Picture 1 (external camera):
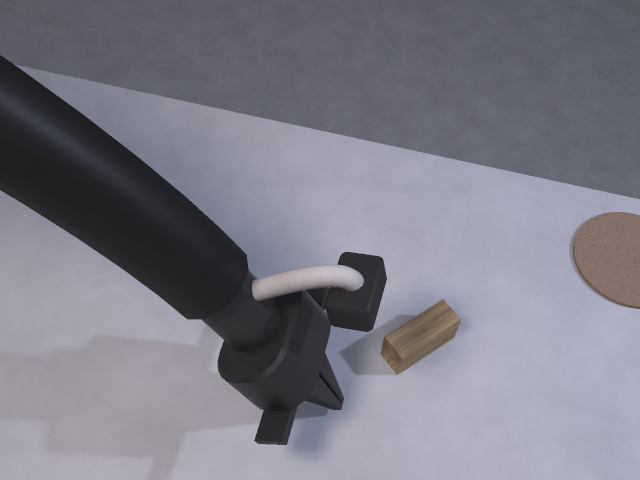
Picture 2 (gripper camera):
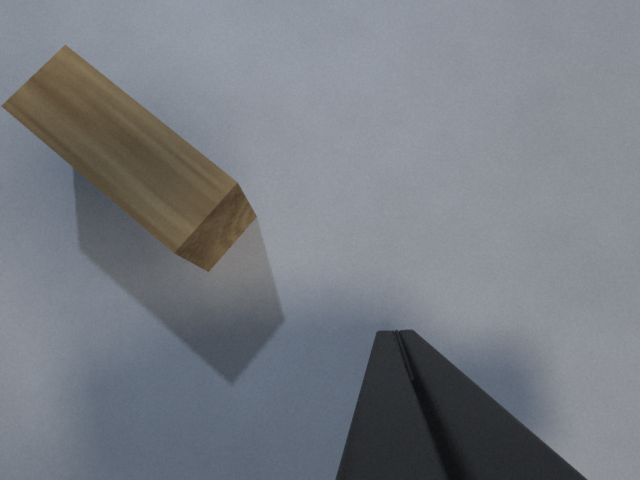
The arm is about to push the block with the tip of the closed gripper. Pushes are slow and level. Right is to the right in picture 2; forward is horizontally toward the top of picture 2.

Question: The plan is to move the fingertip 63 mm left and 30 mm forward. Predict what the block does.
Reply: It slides, and turns clockwise by about 15° (seen from above).
